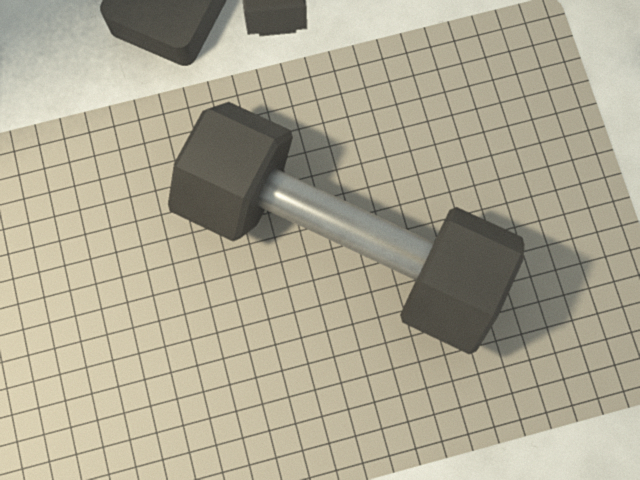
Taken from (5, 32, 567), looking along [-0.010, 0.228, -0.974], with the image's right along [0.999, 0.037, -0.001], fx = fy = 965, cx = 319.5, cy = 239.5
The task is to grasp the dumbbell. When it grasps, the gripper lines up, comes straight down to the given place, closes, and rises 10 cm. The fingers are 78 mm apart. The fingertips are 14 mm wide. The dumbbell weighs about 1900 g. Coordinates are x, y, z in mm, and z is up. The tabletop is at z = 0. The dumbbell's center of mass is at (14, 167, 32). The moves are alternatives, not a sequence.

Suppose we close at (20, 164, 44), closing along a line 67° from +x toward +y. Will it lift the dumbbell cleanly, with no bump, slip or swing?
No.

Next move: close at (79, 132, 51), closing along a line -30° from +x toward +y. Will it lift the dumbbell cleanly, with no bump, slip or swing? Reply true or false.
false
